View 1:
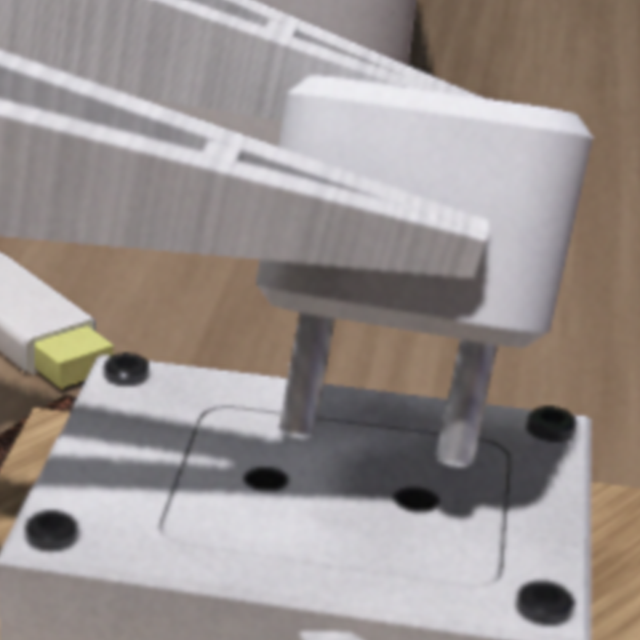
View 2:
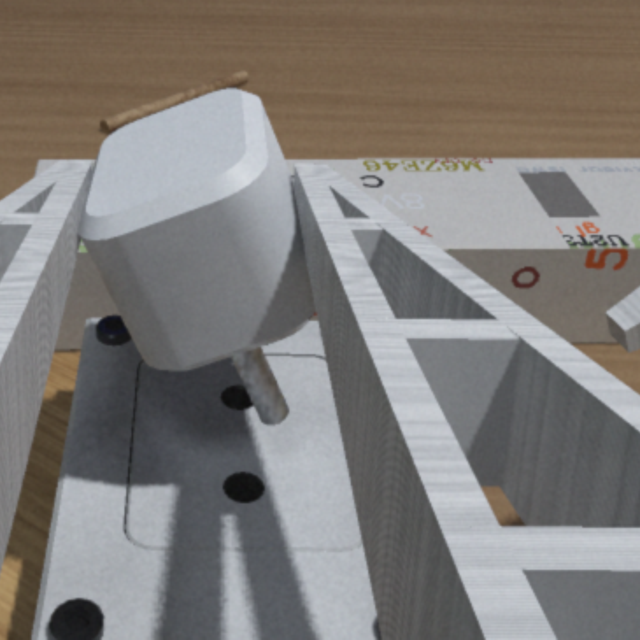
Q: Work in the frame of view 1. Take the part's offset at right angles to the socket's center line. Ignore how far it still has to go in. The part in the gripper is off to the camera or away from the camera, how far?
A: To the camera, 4.6 mm.
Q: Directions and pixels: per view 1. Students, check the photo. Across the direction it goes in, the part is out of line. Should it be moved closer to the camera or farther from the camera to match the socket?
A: Farther
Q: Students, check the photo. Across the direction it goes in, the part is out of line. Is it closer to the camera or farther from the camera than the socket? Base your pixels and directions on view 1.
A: Closer
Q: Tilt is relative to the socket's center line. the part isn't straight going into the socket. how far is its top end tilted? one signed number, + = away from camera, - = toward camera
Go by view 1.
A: +23°
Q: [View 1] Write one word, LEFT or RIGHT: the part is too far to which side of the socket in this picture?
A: RIGHT
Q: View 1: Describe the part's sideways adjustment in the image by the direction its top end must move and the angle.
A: Left, 4°
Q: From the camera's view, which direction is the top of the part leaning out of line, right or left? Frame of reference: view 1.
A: Right
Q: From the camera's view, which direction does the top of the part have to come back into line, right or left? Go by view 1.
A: Left
